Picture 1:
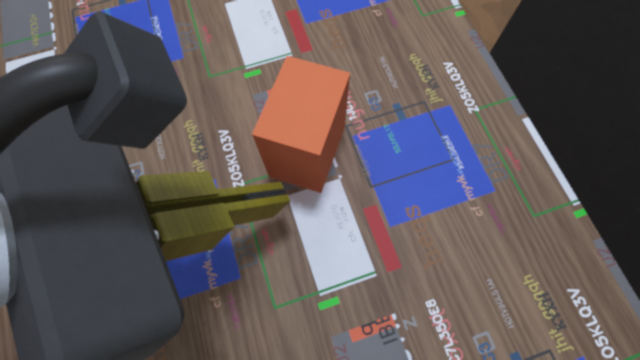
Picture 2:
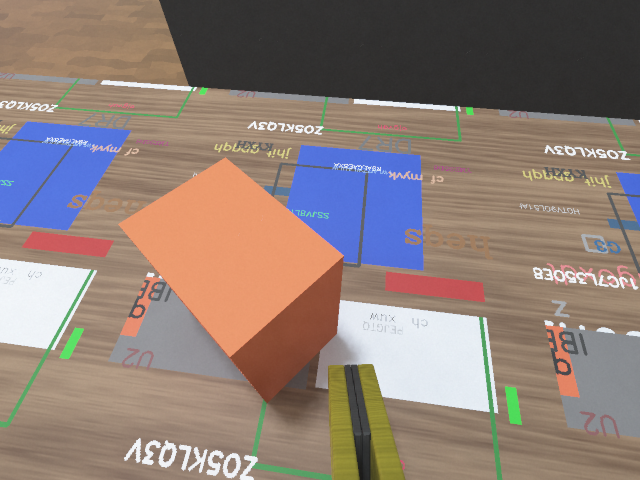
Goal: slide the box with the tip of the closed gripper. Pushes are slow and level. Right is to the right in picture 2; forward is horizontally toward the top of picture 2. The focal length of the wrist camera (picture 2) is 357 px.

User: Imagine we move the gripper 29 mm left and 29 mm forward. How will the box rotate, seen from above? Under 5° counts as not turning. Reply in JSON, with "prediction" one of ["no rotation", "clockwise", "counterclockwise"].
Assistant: {"prediction": "no rotation"}

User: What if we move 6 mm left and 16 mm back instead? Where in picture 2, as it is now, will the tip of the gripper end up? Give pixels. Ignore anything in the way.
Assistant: (335, 446)

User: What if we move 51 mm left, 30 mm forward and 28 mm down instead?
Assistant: (234, 336)

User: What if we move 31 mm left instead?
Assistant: (263, 393)

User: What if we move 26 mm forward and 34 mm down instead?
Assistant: (343, 348)

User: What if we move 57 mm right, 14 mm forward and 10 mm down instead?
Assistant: (491, 359)

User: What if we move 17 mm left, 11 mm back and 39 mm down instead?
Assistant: (307, 437)

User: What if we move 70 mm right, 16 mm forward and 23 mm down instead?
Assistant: (510, 363)

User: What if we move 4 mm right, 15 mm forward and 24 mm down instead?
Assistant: (354, 365)
